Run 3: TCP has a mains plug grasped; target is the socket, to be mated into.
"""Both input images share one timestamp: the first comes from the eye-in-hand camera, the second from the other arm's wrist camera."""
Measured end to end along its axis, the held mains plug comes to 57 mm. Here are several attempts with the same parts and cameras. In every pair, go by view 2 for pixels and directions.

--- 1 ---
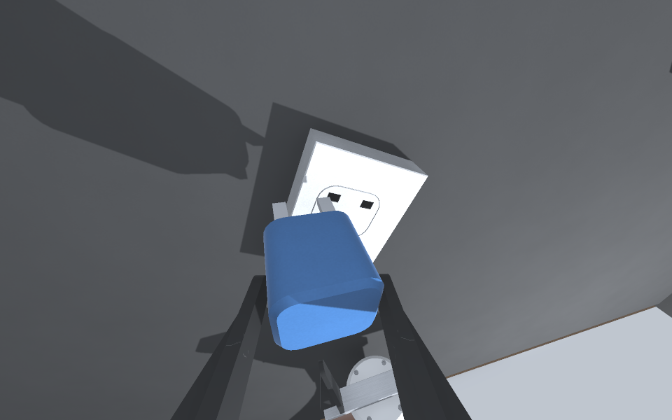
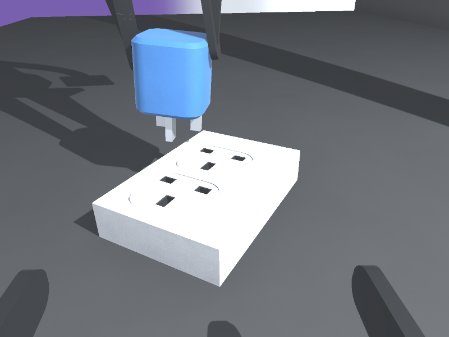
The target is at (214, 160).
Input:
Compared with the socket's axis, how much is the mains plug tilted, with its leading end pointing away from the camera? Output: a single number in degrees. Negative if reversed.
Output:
2
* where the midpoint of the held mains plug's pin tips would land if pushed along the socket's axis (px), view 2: (176, 151)
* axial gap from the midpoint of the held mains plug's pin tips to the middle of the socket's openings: 11.5 mm

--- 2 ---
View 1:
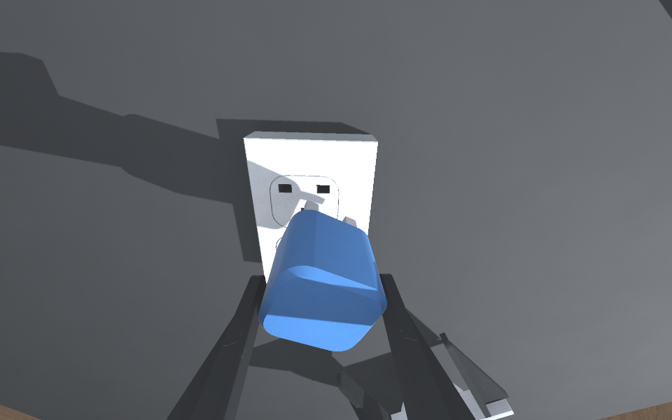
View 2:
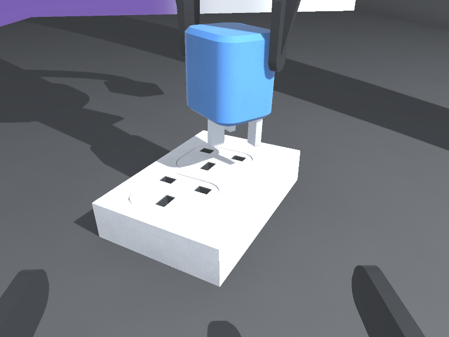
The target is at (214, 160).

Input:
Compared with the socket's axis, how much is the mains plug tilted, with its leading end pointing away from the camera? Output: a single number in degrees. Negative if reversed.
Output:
1
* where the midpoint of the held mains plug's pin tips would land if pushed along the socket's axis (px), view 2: (227, 168)
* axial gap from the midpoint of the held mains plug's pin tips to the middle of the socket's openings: 17.3 mm

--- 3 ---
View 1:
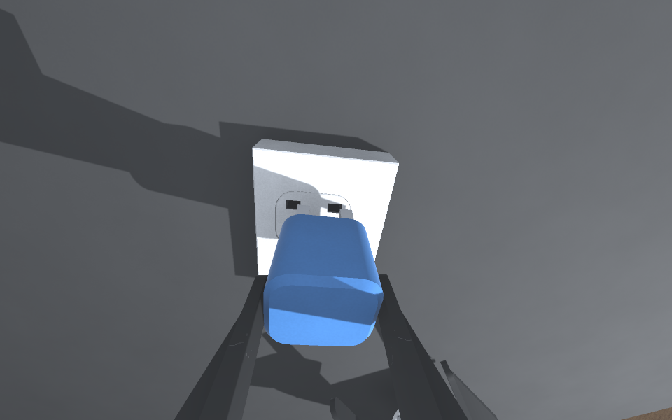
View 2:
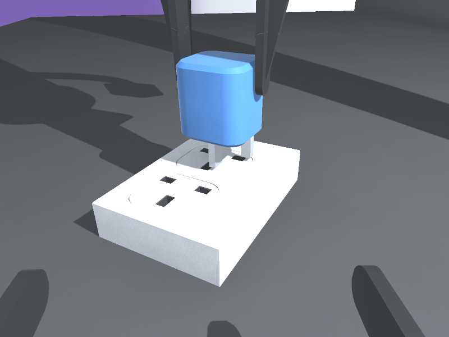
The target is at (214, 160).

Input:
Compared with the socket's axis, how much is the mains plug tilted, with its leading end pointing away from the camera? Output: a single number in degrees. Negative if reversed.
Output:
1
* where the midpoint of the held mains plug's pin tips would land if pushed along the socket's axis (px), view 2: (222, 162)
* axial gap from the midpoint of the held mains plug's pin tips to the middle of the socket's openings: 2.3 mm

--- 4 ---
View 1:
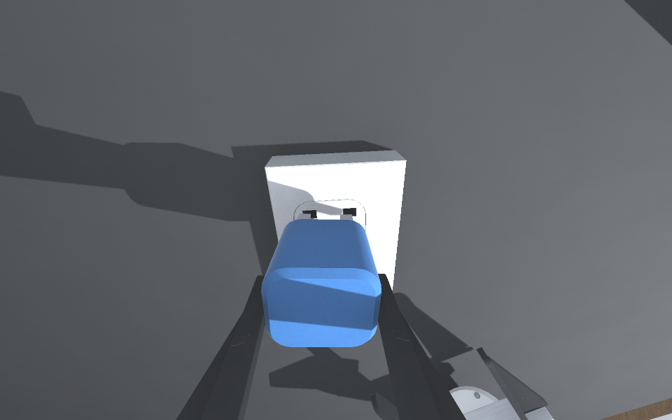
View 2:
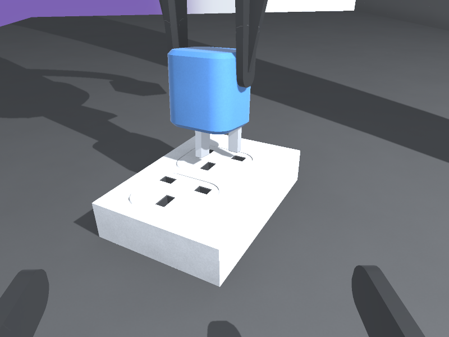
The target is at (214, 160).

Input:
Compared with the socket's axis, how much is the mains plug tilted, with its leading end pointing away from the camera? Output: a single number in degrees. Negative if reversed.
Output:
-5
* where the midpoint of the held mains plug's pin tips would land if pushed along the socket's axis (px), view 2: (210, 159)
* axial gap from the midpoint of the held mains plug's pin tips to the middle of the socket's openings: 4.9 mm

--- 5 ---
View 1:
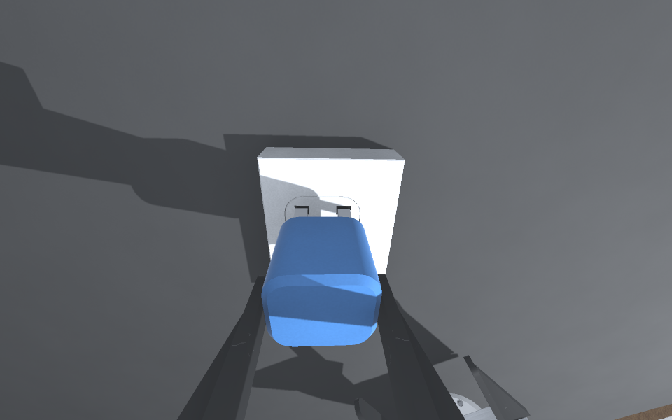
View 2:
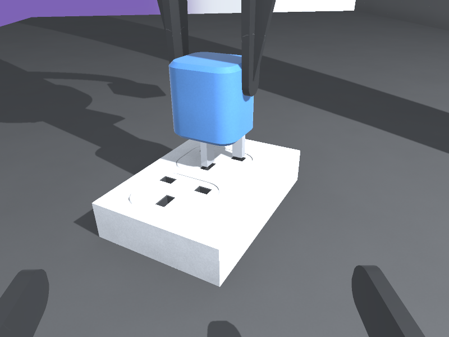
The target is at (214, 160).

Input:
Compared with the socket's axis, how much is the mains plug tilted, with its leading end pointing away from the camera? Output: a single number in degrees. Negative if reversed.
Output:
0
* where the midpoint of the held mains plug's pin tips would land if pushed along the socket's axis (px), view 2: (214, 160)
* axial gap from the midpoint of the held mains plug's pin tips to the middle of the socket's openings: 1.3 mm
